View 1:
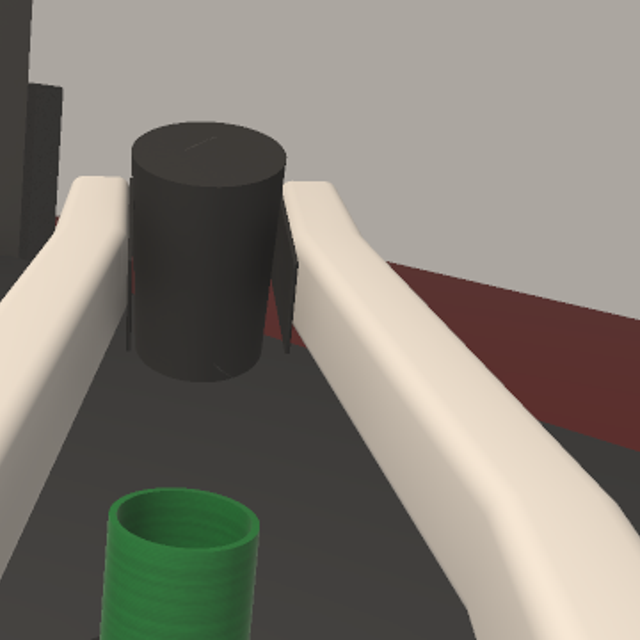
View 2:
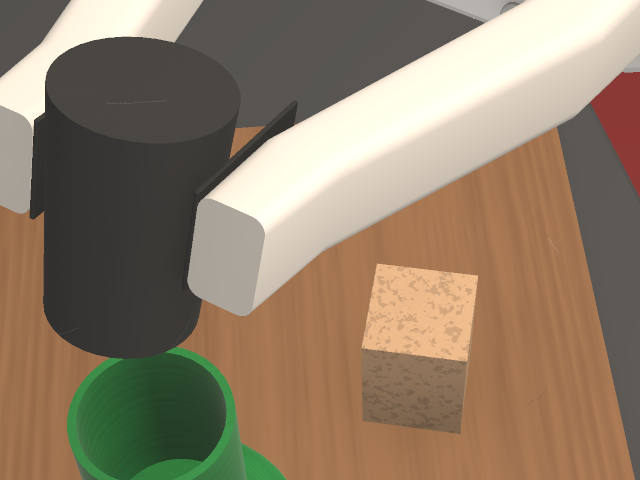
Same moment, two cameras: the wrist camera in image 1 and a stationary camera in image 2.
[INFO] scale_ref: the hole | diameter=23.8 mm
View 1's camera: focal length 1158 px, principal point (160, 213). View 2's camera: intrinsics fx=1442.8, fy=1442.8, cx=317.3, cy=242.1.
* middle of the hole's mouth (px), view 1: (184, 517)
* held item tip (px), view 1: (198, 344)
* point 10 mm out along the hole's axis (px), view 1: (188, 463)
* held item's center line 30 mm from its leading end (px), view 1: (206, 188)
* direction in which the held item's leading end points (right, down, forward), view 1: [-0.03, 0.88, 0.47]
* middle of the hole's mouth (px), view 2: (151, 416)
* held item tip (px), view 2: (122, 305)
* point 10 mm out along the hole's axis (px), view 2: (142, 383)
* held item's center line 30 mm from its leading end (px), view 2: (139, 128)
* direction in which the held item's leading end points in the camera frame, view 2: [-0.16, 0.78, 0.61]
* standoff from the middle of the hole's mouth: 31.4 mm
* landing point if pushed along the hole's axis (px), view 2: (150, 417)
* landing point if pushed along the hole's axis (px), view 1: (184, 517)

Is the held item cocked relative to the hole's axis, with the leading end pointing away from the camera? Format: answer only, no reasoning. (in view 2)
no

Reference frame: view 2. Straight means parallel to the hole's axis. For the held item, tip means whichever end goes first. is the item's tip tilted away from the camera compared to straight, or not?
no
